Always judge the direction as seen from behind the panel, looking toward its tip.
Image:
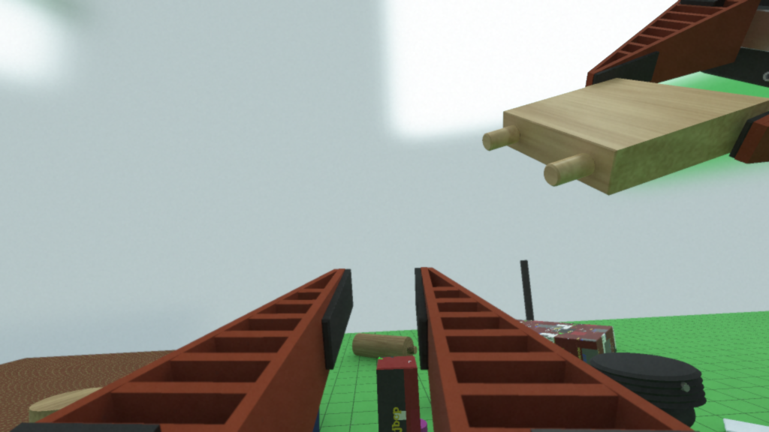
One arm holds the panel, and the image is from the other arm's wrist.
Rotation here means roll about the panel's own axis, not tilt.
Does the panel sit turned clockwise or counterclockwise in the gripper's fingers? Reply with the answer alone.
clockwise
